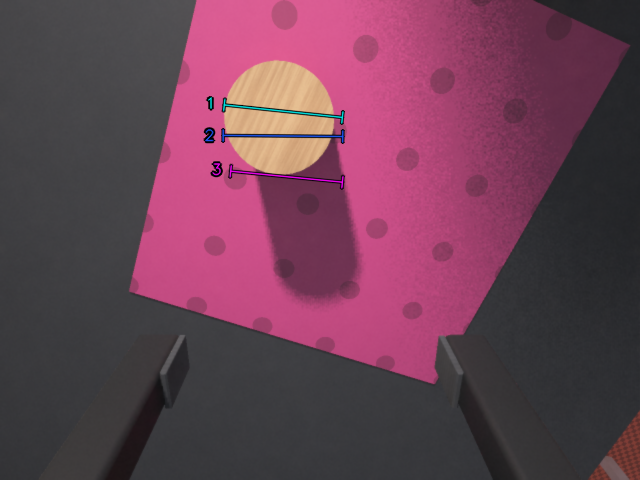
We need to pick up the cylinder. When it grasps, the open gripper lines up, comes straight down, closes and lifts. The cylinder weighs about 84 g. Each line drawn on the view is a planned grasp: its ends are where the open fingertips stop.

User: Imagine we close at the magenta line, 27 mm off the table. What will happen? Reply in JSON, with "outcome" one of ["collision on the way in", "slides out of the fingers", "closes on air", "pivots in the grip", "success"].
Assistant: {"outcome": "closes on air"}

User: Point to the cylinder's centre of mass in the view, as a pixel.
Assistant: (283, 116)
